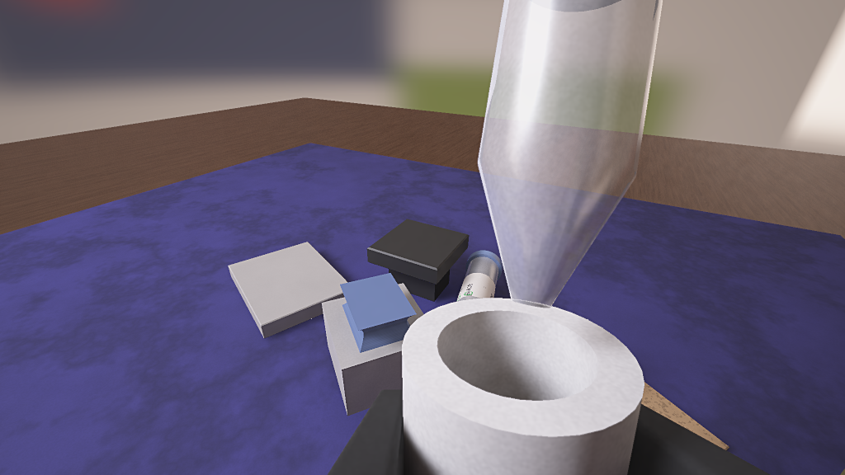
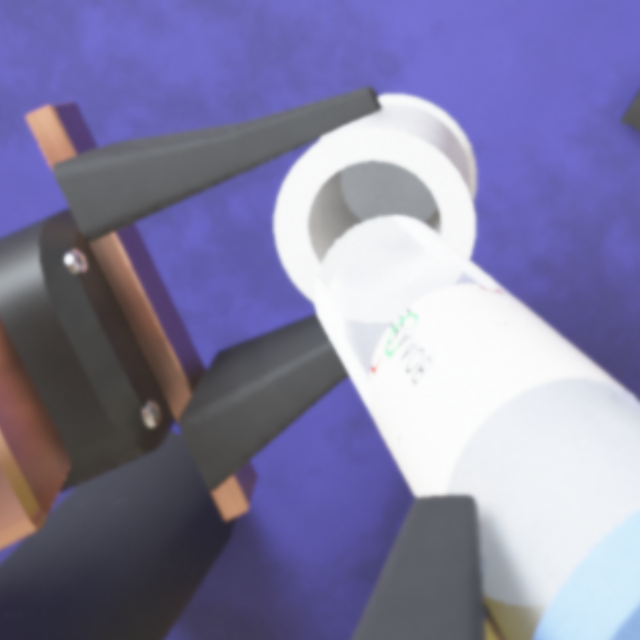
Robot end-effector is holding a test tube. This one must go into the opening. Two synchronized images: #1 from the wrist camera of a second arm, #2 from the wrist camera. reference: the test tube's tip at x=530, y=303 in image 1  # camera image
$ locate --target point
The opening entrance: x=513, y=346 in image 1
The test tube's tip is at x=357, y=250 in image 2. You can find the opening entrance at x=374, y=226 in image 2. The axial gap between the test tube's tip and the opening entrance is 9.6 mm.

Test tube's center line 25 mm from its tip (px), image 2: x=393, y=294
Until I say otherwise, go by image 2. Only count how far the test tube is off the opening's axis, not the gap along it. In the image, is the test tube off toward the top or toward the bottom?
Bottom
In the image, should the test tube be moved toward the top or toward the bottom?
Top
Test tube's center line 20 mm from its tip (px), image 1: x=550, y=180
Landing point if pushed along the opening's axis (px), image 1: x=525, y=356
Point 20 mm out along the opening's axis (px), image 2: x=364, y=253
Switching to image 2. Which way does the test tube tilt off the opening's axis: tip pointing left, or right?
Left
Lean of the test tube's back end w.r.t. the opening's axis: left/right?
Right
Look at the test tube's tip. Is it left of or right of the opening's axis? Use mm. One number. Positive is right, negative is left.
-2
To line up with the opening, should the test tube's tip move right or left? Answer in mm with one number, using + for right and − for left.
2
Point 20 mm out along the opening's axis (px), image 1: x=522, y=235
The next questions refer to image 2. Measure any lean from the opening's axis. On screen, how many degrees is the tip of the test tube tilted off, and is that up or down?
2°, up
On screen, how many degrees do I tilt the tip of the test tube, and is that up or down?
2°, down
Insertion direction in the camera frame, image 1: [0.00, 0.96, 0.27]
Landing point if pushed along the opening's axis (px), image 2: x=363, y=238
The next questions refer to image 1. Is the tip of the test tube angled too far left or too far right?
Too far left
